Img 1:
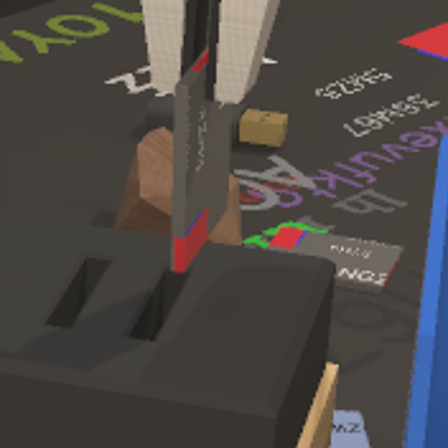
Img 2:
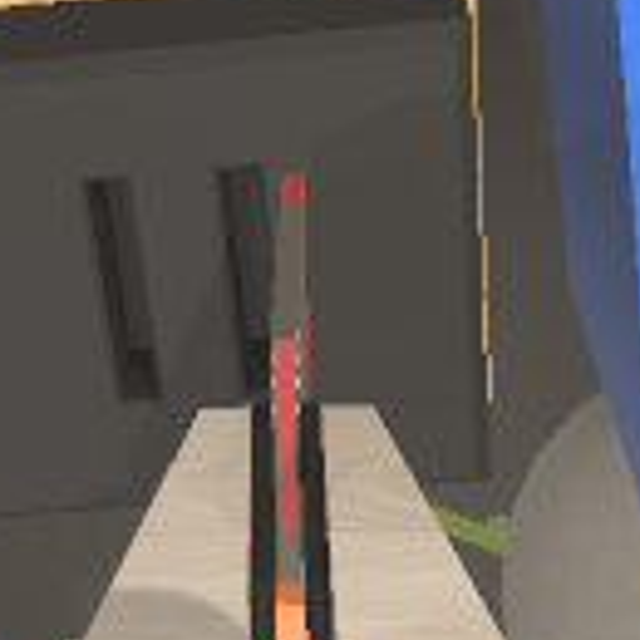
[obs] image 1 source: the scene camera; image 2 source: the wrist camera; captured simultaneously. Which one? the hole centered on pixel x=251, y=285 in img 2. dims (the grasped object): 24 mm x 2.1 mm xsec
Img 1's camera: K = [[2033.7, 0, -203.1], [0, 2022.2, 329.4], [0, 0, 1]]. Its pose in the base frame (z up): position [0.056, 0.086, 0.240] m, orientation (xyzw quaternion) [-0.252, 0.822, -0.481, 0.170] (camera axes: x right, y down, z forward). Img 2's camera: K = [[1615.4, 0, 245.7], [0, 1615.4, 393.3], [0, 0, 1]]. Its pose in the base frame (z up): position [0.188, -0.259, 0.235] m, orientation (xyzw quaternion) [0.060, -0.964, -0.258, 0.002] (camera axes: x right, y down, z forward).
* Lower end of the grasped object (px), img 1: (199, 239)
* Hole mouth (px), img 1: (159, 301)
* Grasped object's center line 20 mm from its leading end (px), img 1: (203, 127)
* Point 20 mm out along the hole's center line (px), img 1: (165, 190)
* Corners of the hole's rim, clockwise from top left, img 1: (165, 265), (189, 268), (152, 339), (127, 335)
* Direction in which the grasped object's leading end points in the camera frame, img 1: [0.07, 0.87, 0.49]
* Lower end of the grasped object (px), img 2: (295, 285)
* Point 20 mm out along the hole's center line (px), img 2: (246, 379)
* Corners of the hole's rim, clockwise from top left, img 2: (217, 172), (257, 168), (283, 391), (245, 394)
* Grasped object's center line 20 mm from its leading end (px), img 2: (289, 391)
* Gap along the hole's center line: 9.9 mm
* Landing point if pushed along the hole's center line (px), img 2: (295, 243)
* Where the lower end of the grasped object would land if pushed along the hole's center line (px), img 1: (196, 293)
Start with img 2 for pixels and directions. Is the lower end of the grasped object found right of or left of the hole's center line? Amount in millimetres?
4.5 mm right
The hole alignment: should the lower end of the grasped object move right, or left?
Left
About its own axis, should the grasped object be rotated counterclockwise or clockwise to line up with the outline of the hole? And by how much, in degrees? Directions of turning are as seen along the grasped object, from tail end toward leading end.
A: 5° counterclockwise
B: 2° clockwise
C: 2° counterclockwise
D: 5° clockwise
A
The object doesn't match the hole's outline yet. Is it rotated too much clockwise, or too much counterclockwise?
It's rotated too much clockwise.
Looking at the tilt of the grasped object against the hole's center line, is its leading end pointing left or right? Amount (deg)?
1° right
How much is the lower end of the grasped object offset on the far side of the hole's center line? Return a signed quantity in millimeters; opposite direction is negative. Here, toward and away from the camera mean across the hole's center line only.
-5.0
